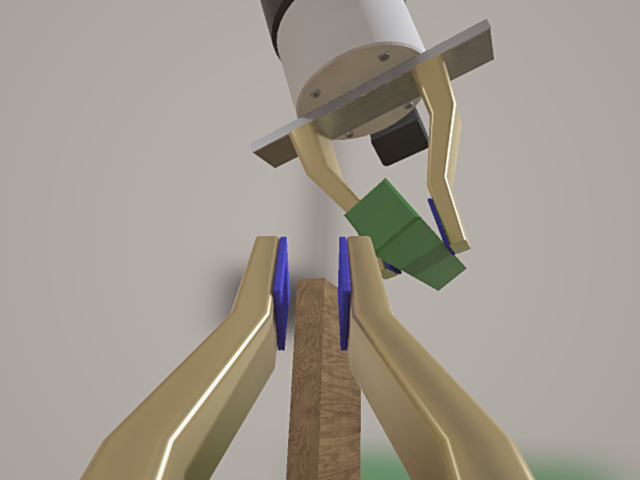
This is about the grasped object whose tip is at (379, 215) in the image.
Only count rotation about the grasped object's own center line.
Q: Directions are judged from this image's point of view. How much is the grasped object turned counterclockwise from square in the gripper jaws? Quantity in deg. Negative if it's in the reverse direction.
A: +20
